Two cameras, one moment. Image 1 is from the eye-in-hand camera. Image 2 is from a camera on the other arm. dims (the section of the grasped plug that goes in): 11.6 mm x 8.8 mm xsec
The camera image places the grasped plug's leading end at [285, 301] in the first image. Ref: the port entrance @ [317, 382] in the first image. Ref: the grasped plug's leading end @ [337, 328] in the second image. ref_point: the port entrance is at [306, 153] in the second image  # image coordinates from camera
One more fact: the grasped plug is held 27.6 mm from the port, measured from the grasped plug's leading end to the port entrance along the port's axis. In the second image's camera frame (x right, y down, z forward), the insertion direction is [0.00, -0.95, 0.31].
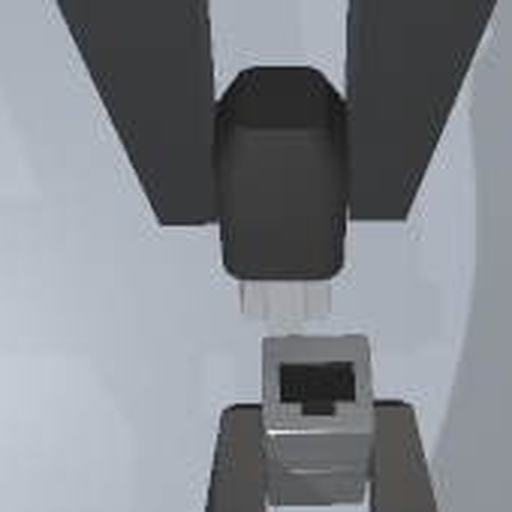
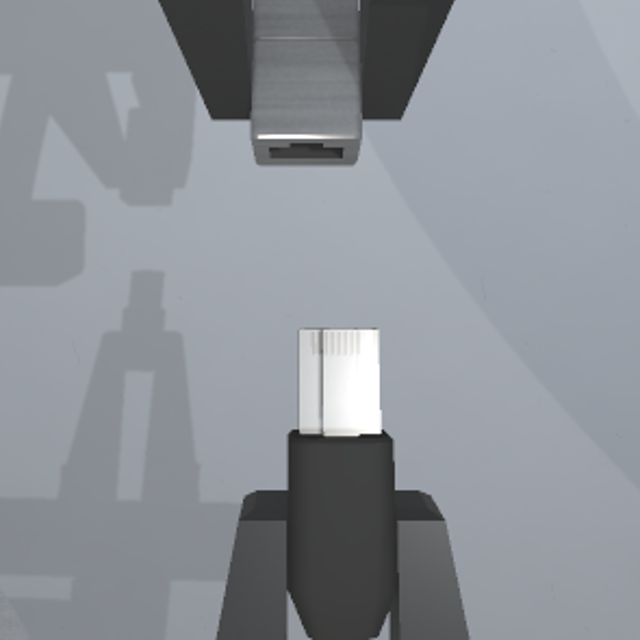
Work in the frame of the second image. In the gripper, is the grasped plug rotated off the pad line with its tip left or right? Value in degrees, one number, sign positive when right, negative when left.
0
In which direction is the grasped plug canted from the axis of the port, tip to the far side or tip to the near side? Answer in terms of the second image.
Near side
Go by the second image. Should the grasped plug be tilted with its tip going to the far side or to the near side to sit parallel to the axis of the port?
Far side
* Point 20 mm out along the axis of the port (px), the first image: [319, 323]
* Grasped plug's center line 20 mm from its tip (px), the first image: [283, 213]
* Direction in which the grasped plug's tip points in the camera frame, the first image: [0.02, 0.58, 0.81]
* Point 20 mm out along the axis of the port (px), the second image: [306, 277]
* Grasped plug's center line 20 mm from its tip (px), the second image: [339, 469]
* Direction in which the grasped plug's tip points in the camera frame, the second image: [-0.01, -0.97, 0.24]
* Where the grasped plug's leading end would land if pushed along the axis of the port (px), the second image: [335, 152]
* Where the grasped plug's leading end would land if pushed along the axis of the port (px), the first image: [287, 385]
